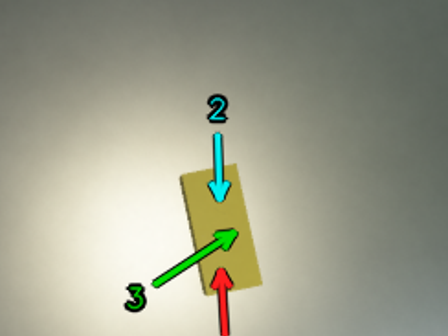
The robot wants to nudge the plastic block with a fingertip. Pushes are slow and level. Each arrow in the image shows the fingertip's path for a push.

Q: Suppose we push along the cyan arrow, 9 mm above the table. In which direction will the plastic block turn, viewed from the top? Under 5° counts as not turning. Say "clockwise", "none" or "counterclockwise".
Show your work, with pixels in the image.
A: The push goes from (217, 135) to (219, 198).
In the image, it goes mostly down.
The center of mass is at (219, 229).
The push's line passes through the center of mass.
Pushing down, through the center of mass, slides it with almost no turn.
Answer: none
